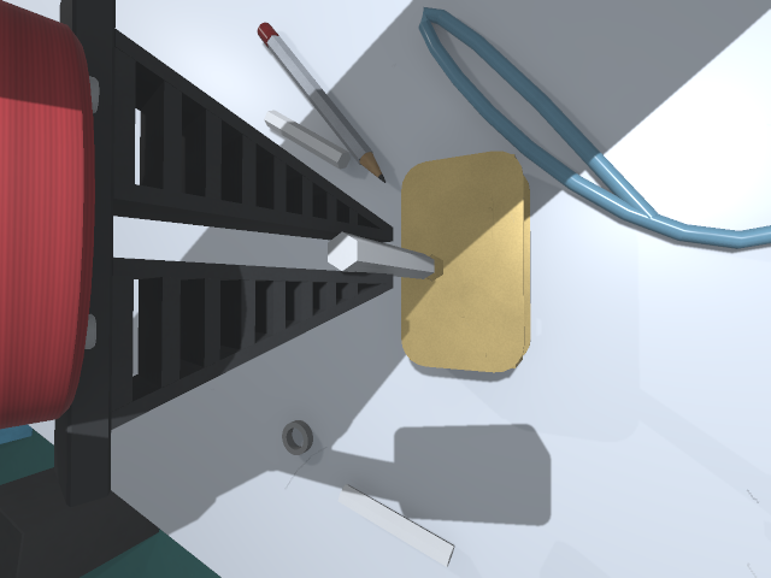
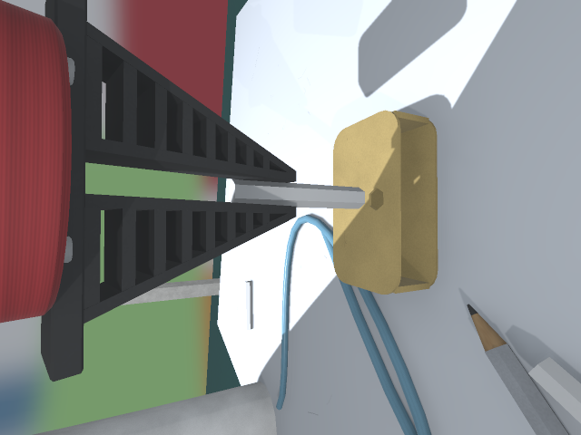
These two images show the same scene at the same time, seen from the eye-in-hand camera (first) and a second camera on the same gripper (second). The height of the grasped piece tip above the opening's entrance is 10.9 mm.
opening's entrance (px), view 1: (432, 267)
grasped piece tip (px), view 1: (423, 266)
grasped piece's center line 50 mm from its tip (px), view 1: (366, 255)
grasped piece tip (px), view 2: (358, 198)
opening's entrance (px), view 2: (375, 199)
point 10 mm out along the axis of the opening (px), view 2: (360, 198)
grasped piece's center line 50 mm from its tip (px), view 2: (263, 193)
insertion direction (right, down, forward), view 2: [0.90, 0.01, 0.44]
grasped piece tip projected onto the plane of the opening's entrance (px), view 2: (375, 198)
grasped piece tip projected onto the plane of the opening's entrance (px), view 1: (432, 268)
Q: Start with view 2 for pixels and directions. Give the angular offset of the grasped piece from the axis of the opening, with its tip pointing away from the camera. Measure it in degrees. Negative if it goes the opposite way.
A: 0
